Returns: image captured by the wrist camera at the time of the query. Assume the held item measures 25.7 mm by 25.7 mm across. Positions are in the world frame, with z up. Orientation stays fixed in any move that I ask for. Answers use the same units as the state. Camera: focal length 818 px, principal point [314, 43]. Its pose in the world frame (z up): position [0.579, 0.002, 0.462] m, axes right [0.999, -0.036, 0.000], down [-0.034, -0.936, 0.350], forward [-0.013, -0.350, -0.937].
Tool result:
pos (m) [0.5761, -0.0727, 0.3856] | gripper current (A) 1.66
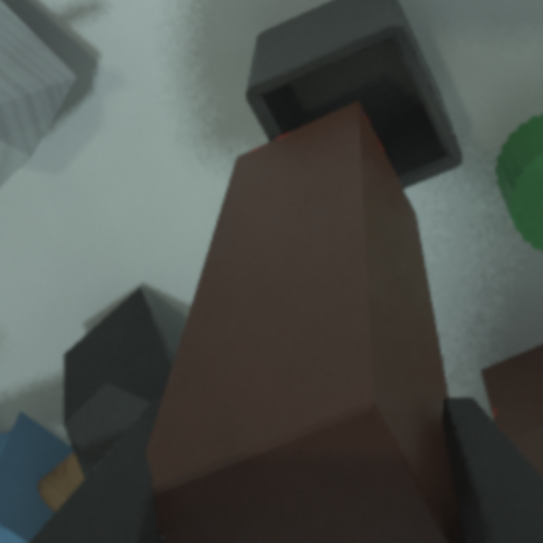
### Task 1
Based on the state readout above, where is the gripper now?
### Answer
[0.5761, -0.0727, 0.3856]
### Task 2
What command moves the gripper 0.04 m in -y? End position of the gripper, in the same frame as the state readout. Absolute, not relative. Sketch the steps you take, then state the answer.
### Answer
Now at [0.5761, -0.0727, 0.3856]
Move by [0.0000, -0.0400, 0.0000]
x: 0.5761 + 0.0000 = 0.5761
y: -0.0727 - 0.0400 = -0.1127
z: 0.3856 + 0.0000 = 0.3856
Final answer: [0.5761, -0.1127, 0.3856]
